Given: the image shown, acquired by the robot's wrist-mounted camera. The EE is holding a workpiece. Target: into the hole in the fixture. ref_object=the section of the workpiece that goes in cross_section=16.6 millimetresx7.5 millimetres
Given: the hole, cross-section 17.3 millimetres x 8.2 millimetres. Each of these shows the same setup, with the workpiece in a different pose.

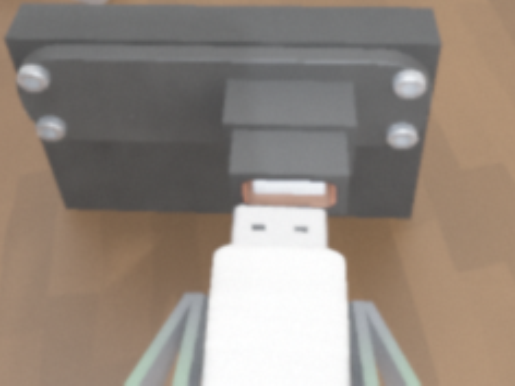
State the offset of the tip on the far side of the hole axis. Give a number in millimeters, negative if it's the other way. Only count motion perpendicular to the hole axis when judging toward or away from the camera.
-1.7

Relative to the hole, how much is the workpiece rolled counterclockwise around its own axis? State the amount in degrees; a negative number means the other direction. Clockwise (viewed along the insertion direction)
-1.7

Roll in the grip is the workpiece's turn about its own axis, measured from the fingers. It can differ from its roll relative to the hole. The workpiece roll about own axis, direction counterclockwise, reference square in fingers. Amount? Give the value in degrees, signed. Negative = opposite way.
0.0

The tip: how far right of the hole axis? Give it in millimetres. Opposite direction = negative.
-1.6

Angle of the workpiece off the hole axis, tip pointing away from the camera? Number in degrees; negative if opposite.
0.0

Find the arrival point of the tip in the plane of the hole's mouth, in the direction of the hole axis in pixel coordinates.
[280, 188]

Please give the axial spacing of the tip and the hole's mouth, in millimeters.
5.5 mm

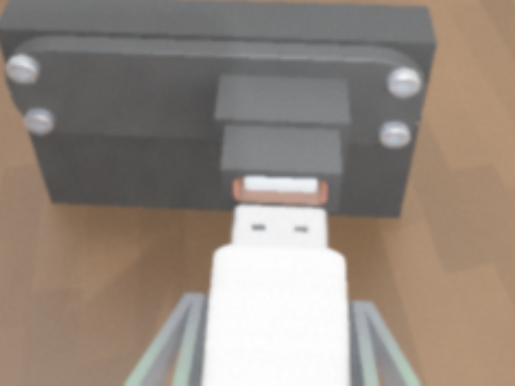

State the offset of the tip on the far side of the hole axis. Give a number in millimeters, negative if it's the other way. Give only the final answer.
0.0

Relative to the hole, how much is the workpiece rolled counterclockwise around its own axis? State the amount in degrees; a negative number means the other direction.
0.0

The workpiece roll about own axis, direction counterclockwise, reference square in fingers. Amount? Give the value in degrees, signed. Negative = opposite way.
0.0

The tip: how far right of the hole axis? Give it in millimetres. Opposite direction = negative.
0.0

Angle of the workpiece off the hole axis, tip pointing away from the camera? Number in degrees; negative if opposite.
0.0

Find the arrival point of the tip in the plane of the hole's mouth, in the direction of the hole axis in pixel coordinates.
[280, 191]

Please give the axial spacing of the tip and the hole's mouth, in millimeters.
5.0 mm

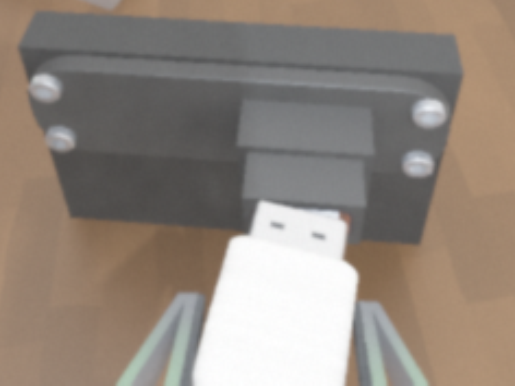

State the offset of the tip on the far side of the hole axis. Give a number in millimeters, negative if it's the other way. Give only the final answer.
-2.8

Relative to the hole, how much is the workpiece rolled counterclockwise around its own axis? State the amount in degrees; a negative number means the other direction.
0.0

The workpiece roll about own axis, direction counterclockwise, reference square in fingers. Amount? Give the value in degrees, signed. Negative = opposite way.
-0.3

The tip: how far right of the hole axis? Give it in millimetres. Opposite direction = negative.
-0.2

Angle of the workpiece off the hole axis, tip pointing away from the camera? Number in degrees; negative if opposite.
2.3

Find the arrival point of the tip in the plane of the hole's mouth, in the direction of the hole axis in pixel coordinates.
[301, 213]

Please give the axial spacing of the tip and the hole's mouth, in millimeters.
1.6 mm

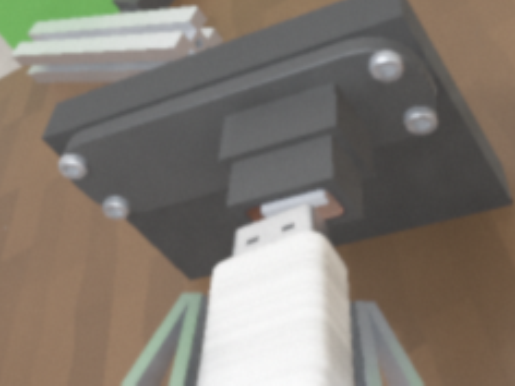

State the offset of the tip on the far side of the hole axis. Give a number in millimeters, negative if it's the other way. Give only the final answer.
0.6

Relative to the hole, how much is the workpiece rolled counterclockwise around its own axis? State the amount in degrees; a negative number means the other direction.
1.1

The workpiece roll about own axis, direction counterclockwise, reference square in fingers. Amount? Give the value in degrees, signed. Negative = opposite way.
30.1

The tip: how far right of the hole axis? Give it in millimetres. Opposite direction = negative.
-2.3

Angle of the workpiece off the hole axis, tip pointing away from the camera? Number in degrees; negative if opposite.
10.9

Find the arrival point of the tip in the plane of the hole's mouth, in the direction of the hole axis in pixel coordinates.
[282, 212]

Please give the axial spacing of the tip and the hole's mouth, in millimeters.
3.3 mm

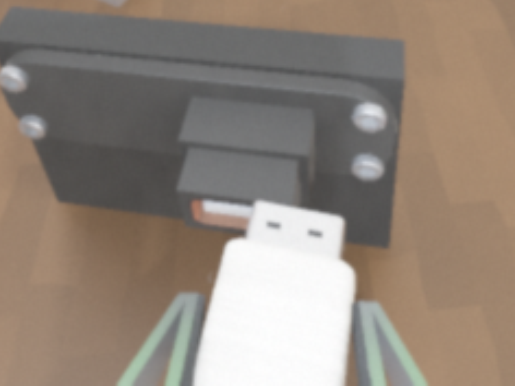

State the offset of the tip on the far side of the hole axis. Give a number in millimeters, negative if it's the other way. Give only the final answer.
-8.4

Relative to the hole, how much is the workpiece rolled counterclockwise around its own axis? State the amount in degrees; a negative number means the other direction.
0.7

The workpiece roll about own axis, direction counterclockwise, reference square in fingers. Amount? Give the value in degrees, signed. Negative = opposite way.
4.4

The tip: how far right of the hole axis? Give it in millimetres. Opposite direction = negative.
11.6

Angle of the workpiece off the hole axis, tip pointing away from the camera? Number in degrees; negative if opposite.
-2.1

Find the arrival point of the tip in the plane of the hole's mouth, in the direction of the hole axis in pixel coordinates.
[300, 206]

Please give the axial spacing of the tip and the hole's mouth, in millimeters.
2.3 mm

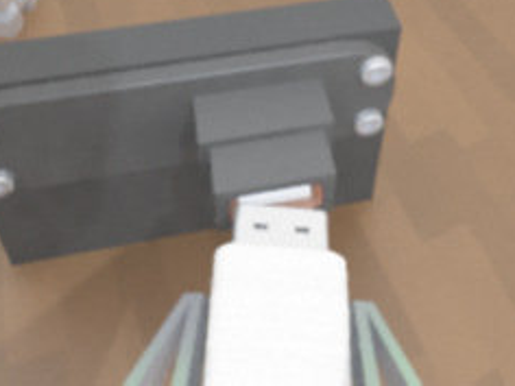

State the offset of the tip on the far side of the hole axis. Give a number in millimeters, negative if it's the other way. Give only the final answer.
0.3

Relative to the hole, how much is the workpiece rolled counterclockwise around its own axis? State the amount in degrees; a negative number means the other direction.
-4.8

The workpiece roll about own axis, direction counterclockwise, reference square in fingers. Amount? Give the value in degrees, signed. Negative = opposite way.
-4.8

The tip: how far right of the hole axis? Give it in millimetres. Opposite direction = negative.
0.1

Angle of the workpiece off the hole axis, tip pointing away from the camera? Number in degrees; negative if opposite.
2.1

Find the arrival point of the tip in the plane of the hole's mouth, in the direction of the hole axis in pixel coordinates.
[276, 204]

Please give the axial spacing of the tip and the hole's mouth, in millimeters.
2.6 mm

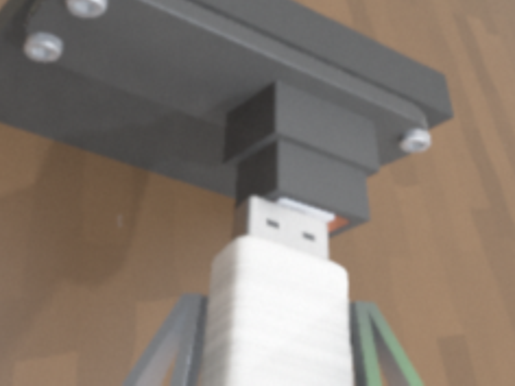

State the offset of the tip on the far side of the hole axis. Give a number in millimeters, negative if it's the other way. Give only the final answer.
-3.6

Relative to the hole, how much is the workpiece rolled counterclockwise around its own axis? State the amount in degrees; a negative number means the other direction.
7.3

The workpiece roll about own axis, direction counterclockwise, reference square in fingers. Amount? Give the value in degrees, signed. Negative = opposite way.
-30.2

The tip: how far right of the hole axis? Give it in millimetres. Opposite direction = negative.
-4.2

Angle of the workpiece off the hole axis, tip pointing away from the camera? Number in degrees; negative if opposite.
8.0

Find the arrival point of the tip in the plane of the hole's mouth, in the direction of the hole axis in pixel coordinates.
[280, 208]

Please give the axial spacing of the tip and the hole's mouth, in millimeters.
1.6 mm

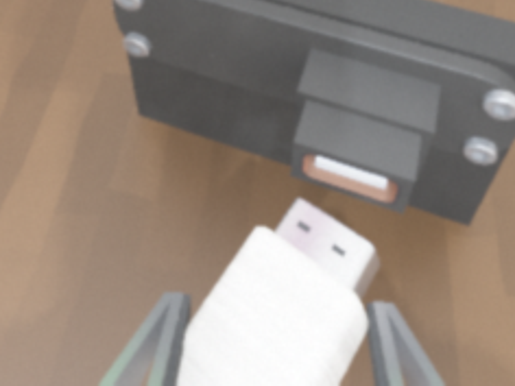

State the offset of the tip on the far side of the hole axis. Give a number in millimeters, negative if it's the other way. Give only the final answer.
0.2

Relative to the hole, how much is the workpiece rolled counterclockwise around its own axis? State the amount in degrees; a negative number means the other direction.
17.9

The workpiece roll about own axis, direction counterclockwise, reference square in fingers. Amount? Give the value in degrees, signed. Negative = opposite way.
19.5

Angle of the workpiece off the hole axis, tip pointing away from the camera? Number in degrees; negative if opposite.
-7.2

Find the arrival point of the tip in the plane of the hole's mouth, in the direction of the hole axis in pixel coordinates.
[349, 178]

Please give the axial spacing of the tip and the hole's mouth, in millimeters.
9.3 mm
